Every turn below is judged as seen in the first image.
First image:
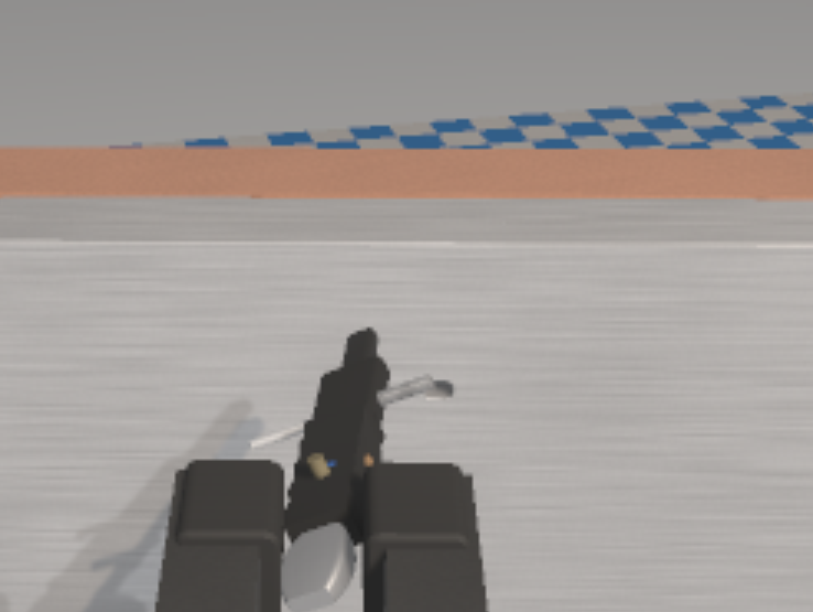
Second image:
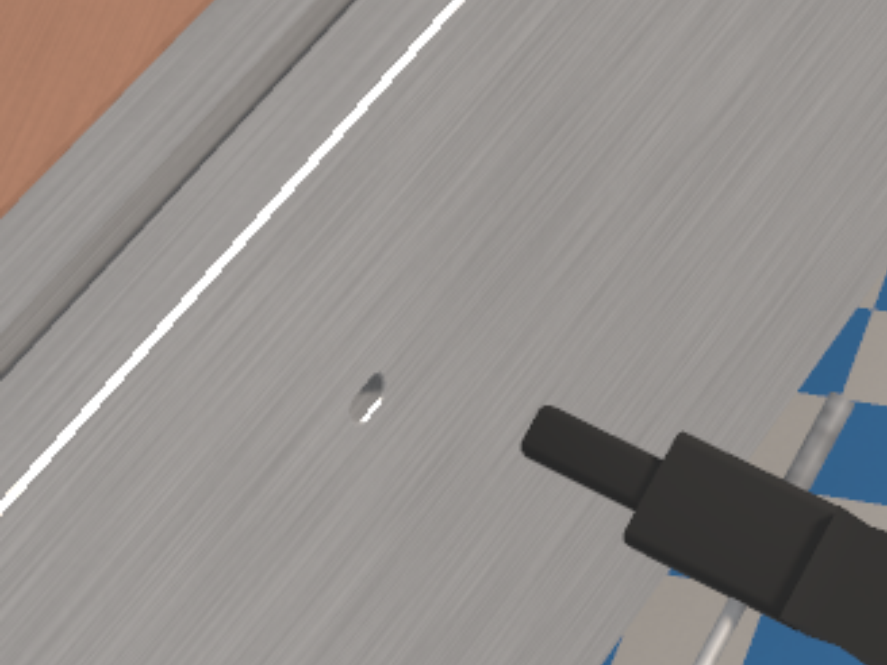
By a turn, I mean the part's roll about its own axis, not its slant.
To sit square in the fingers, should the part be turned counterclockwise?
No
